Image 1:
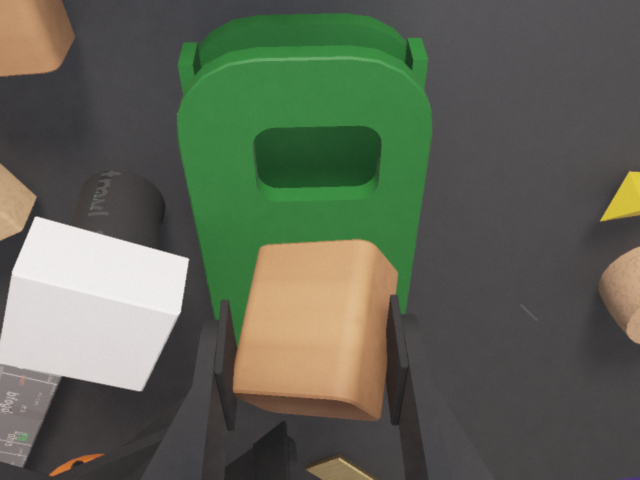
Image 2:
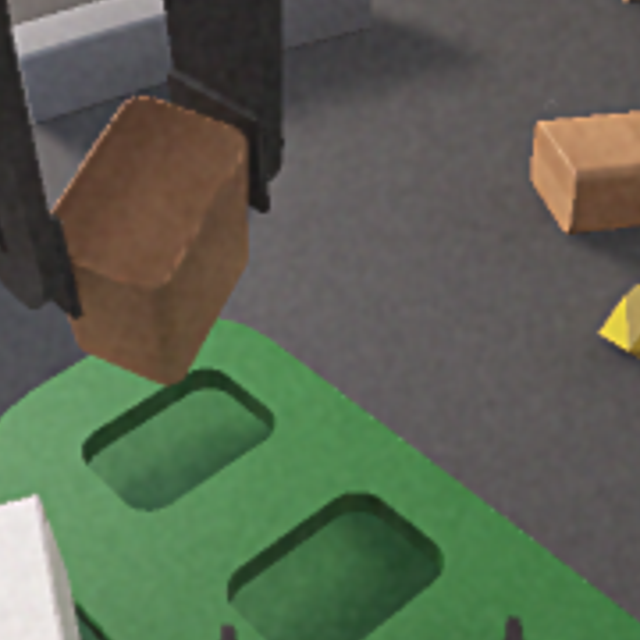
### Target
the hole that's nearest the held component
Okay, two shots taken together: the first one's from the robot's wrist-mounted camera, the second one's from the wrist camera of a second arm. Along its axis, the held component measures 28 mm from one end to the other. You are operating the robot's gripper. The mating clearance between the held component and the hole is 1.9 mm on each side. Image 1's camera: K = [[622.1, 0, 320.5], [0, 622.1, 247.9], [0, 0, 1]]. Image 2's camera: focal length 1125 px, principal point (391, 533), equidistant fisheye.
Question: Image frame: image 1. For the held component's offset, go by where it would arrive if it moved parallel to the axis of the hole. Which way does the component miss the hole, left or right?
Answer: right
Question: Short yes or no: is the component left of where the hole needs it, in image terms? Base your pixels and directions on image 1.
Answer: No
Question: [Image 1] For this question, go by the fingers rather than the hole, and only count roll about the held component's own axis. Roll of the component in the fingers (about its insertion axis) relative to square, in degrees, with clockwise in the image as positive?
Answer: -26°
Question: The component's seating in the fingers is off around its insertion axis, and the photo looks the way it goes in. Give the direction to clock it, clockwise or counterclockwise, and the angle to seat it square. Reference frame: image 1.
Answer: clockwise, 26°
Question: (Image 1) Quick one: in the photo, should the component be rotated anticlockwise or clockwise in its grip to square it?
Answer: It should be rotated clockwise in its grip.
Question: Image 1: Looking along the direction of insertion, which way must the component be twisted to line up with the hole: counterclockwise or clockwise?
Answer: clockwise
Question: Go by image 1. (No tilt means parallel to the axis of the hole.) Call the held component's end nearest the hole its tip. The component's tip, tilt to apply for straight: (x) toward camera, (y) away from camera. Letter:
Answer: y
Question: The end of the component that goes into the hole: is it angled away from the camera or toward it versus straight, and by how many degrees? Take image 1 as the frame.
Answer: Toward the camera, 20°
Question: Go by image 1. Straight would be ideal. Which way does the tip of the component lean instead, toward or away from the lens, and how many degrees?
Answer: Toward the lens, 20°
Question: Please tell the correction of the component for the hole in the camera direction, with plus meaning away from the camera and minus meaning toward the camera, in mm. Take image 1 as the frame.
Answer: -1.0 mm
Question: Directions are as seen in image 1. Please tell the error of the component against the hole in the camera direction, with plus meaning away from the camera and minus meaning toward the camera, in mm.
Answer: +1.0 mm
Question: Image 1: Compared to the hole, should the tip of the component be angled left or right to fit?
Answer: Left.
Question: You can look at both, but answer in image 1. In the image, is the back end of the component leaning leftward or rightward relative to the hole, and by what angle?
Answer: Leftward, 12°
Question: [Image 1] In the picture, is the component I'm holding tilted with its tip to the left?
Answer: No
